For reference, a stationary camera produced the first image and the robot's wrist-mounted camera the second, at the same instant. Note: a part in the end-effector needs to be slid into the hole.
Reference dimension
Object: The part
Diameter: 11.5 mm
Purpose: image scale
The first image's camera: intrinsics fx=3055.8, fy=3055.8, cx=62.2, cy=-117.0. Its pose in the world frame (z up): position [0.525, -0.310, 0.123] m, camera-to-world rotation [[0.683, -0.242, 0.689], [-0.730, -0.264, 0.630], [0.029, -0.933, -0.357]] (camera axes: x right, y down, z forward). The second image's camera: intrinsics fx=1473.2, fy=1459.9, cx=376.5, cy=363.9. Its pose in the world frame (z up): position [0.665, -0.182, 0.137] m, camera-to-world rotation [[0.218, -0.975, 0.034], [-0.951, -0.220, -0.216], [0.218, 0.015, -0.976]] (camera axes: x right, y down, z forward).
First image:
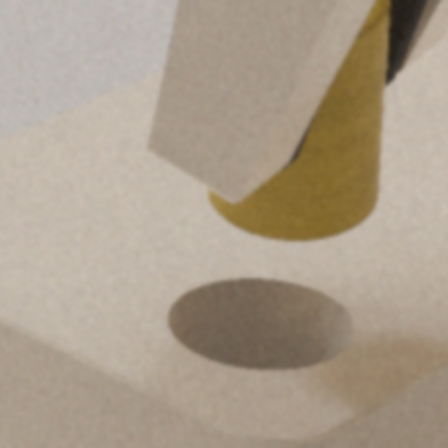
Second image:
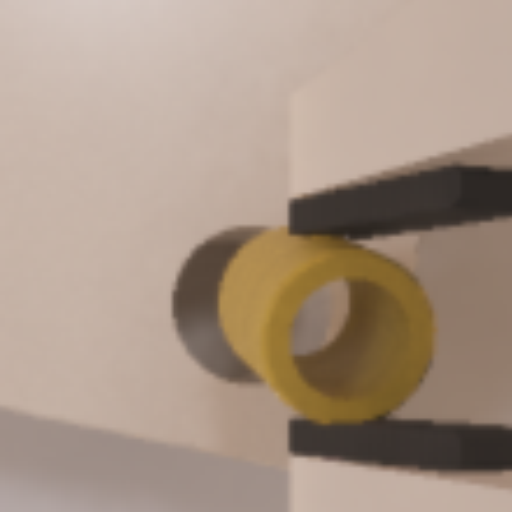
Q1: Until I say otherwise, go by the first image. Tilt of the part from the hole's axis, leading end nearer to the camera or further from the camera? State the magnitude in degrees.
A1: 11° further

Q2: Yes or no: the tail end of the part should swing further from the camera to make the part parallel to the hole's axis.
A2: yes

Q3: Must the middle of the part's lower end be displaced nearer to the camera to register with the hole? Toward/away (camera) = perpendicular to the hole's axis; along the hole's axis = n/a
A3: no
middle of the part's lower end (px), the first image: [292, 188]
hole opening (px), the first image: [261, 322]
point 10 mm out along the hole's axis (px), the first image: [269, 191]
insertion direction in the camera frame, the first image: [-0.03, 0.93, 0.36]
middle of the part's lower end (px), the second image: [297, 302]
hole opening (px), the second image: [253, 305]
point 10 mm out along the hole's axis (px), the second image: [271, 302]
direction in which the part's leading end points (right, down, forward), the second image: [-0.27, -0.19, 0.94]
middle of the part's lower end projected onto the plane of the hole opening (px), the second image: [274, 306]
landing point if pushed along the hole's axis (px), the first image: [283, 330]
